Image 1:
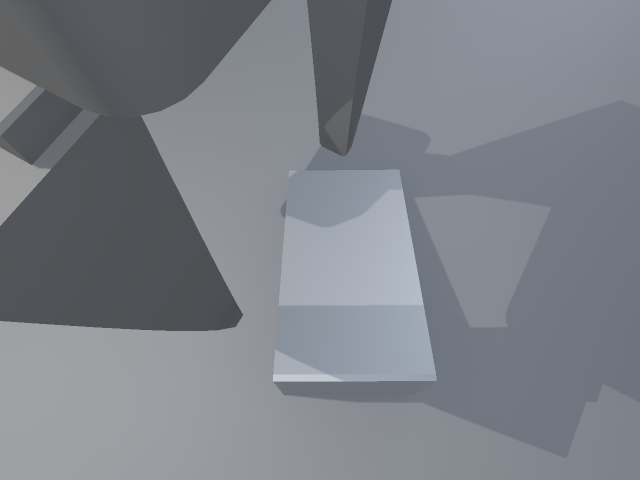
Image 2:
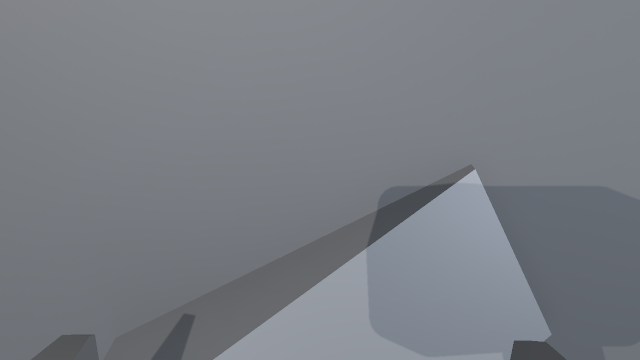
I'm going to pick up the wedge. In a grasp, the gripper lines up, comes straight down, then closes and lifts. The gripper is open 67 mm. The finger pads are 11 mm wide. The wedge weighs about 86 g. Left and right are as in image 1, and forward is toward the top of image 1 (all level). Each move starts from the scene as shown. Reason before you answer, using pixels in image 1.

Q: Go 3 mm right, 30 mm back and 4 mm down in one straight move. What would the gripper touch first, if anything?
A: Path of the gripper's tip: (284, 224) to (291, 312)
Height above the table: 35 mm to 31 mm
Nothing is in the way.
Answer: Nothing

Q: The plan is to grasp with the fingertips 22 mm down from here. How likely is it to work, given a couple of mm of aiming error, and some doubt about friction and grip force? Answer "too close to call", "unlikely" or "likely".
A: Open fingertips: (241, 324) and (332, 181)
Their height above the table: 13 mm
Way in: clear.
The fingers overlap it by 10 mm from their tips.
They meet a corner or a slope.
That's too steep for friction to hold.
Answer: unlikely
